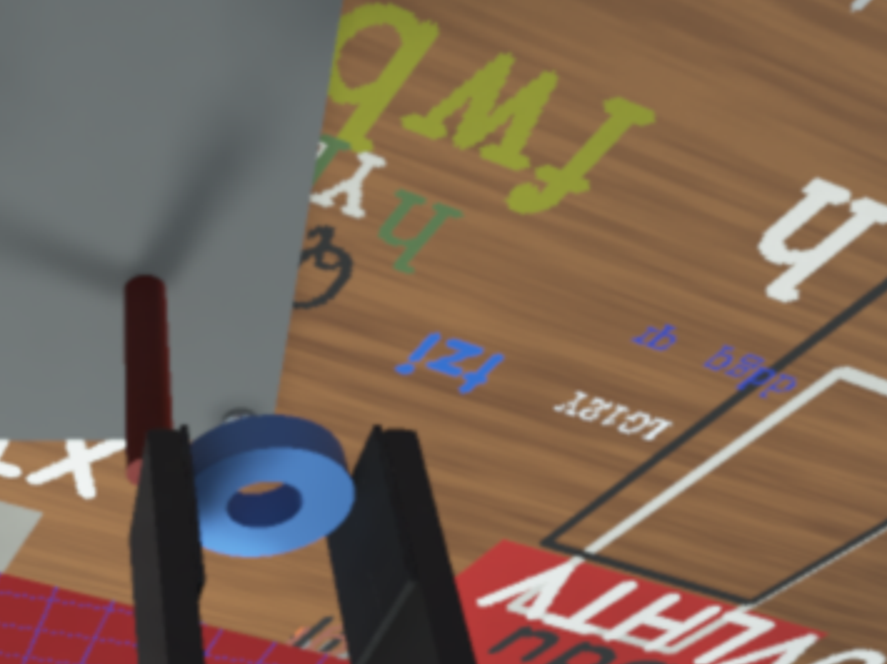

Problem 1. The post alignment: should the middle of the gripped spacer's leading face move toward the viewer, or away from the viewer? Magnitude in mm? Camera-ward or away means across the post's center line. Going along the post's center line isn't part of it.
Away, 12 mm

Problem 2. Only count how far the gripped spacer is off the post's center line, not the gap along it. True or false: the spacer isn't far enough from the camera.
True

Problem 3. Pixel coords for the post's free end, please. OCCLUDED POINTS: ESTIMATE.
(150, 473)

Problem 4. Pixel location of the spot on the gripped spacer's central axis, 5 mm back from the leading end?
(264, 504)

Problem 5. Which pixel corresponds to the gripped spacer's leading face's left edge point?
(172, 479)

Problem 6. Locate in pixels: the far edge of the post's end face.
(152, 488)

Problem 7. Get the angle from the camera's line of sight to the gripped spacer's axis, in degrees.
51 degrees

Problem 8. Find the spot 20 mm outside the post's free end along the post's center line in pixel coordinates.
(155, 607)

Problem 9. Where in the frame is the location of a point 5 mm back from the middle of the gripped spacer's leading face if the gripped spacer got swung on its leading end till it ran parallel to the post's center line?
(261, 505)

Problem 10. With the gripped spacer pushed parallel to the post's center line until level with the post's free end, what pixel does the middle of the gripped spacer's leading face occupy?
(250, 406)
